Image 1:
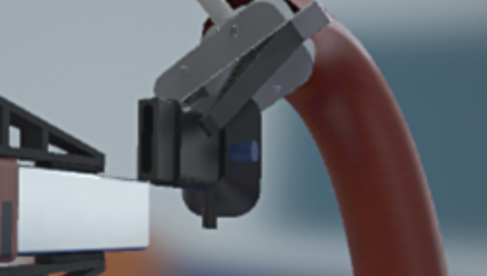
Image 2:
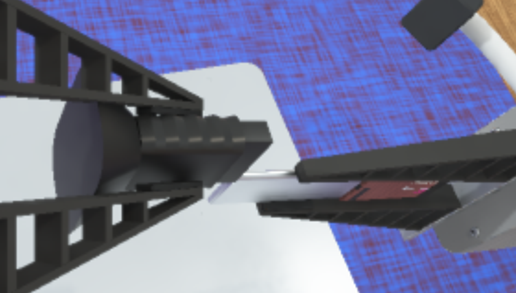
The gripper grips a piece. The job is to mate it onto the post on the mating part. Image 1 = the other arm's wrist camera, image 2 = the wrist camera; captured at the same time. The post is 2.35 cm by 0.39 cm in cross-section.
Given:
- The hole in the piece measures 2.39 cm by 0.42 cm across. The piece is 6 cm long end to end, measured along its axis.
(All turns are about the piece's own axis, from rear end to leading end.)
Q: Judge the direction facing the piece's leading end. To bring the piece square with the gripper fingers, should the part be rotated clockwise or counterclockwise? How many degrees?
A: counterclockwise, 30°
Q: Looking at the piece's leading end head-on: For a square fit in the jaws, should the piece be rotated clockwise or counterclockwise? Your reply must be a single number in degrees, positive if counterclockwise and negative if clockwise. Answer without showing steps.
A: 30
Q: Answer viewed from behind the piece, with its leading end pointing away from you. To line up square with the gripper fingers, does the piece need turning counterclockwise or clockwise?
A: clockwise
